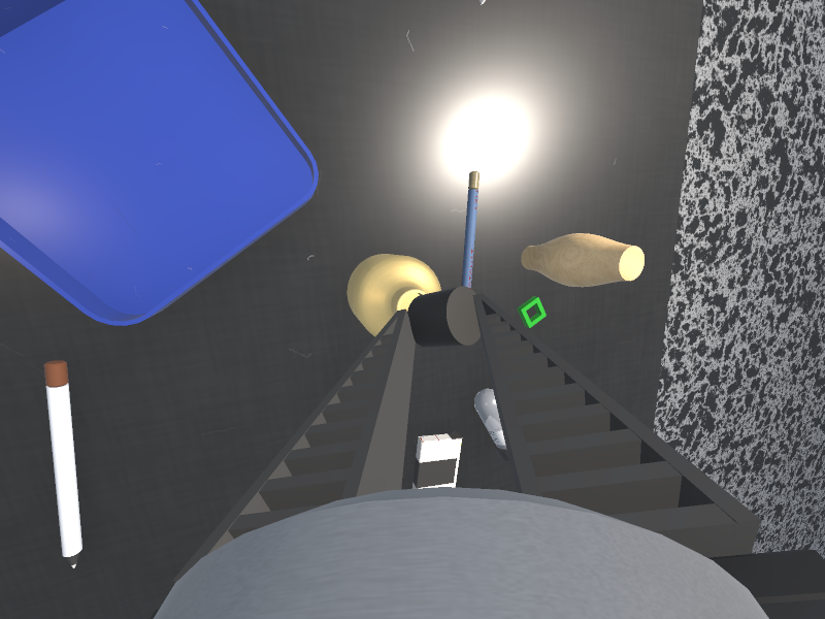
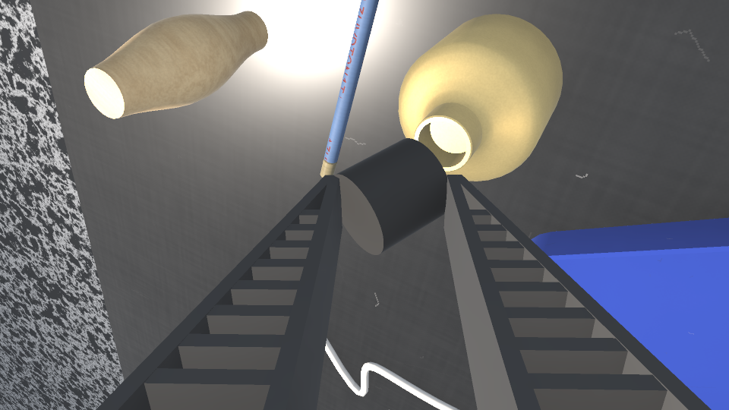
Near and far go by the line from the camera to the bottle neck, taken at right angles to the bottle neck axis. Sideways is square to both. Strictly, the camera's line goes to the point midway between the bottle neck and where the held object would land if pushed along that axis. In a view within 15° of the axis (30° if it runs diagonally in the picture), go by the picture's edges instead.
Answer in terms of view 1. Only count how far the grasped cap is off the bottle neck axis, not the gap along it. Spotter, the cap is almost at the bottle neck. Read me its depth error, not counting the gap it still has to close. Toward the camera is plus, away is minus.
+1.2 mm
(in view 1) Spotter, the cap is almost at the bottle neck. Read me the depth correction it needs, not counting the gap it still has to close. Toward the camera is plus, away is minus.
-1.2 mm
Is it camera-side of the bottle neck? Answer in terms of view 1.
Yes.
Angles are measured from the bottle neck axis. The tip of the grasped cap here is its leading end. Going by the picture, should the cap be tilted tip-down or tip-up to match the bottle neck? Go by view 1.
tip-up
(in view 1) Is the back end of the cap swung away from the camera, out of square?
Yes
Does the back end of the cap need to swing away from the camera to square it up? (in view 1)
No
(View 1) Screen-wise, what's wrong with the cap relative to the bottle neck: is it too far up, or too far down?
It's too far down on the screen.
